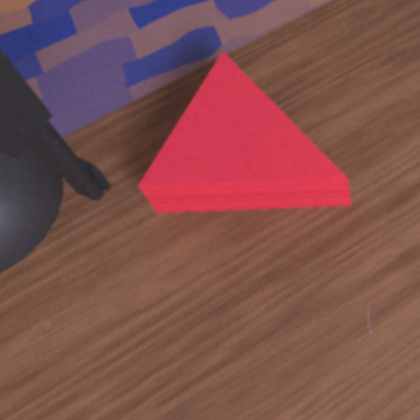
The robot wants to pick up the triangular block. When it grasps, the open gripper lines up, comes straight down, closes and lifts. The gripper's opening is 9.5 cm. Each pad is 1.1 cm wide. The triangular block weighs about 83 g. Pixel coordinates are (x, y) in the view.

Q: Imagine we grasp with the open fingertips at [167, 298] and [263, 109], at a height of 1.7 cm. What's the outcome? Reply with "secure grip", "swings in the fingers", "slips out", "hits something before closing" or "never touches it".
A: hits something before closing
